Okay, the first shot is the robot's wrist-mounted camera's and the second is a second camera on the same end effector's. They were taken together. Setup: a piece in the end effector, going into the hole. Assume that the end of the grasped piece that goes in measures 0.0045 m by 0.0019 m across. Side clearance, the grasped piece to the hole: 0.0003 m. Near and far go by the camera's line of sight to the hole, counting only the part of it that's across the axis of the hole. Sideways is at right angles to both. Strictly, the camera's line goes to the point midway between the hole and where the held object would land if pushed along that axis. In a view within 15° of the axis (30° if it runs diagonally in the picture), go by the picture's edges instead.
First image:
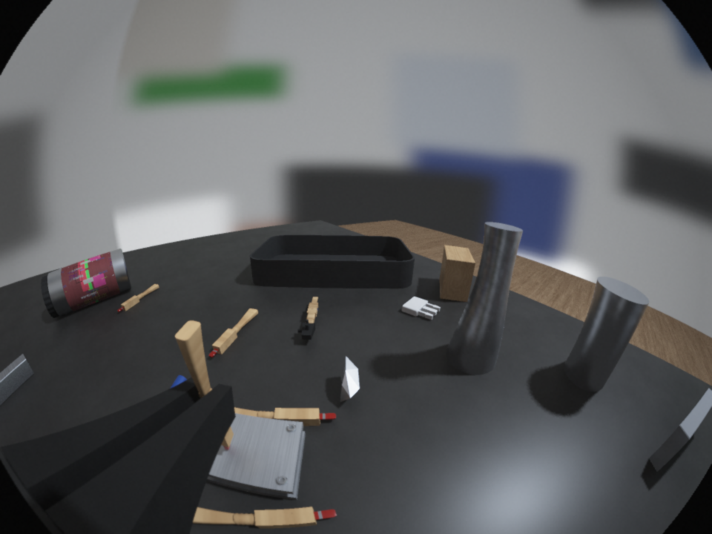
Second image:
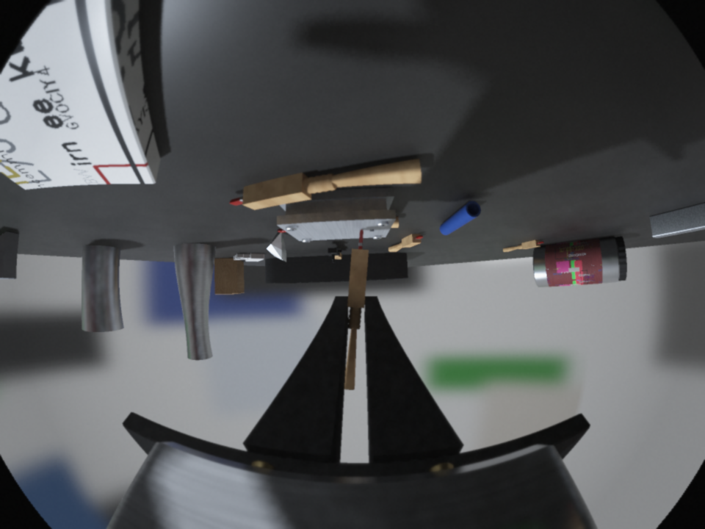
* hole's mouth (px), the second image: [372, 230]
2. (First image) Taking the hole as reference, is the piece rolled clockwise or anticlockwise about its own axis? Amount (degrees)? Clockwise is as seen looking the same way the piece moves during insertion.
Can't tell exactly from this view: somewhere between 27° clockwise and 9° anticlockwise. A closer look or another angle would help.
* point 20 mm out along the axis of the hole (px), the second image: [373, 268]
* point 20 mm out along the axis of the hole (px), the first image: [209, 421]
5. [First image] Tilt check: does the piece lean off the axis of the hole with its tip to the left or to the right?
left
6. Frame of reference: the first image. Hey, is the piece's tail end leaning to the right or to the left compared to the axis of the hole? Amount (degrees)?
right, 5°
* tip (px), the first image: [228, 447]
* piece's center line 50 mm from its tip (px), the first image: [205, 391]
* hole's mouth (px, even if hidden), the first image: [221, 440]
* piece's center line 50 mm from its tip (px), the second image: [354, 328]
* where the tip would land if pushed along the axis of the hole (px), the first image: [228, 448]
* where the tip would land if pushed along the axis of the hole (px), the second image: [361, 229]
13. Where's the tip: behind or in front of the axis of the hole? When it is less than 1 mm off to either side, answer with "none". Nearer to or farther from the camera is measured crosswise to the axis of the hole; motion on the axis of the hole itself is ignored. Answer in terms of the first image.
in front
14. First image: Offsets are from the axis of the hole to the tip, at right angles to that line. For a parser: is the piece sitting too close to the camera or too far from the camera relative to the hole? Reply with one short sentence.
It is too close to the camera.
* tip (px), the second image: [361, 230]
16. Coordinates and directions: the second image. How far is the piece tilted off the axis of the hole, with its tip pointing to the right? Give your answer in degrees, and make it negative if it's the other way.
7
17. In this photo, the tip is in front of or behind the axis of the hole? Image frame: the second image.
in front
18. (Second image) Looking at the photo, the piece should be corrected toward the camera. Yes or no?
No
